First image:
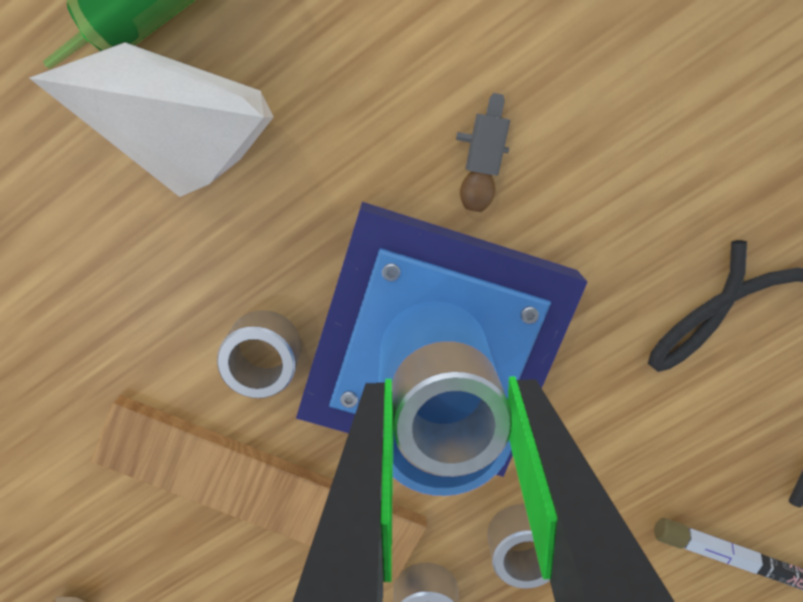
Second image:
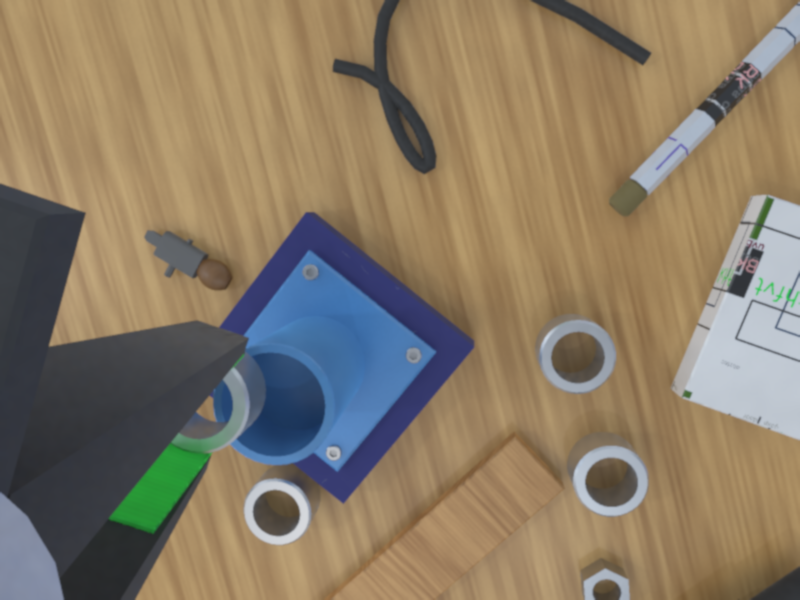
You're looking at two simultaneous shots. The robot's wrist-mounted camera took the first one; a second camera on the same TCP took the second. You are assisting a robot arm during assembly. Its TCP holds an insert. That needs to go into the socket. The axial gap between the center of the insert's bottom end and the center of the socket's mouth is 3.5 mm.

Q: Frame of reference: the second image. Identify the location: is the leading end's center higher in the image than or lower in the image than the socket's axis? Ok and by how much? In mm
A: 4.9 mm higher
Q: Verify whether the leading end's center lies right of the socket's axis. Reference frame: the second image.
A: No
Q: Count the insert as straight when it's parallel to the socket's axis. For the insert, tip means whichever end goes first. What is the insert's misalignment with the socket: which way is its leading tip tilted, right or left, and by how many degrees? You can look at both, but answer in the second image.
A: Left, 2 degrees
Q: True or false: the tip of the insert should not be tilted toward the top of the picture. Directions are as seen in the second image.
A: False
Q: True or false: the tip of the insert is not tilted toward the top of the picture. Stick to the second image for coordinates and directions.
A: True
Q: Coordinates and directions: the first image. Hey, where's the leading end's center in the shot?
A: [445, 390]
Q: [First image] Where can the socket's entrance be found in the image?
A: [444, 437]
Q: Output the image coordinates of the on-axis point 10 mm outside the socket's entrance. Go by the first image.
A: [446, 459]
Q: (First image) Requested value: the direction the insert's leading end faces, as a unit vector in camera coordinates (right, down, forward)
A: [-0.05, -0.35, 0.93]
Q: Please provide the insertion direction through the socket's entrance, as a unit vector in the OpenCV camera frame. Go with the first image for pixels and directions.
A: [0.00, -0.33, 0.95]
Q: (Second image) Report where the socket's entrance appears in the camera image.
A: [272, 405]
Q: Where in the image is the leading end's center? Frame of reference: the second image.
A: [219, 389]
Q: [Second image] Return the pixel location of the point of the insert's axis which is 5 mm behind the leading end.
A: [213, 393]
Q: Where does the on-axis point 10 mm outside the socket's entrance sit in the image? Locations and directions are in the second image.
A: [261, 415]
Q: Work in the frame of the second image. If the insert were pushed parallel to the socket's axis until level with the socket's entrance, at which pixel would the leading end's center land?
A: [223, 386]
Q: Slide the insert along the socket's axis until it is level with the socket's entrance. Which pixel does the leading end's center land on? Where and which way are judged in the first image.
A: [444, 384]
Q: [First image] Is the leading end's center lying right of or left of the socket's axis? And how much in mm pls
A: 1.7 mm right
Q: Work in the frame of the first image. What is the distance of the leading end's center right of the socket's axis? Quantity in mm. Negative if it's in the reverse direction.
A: +1.7
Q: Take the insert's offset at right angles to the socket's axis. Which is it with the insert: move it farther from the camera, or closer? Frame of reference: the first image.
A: Move it farther from the camera, 14.7 mm.
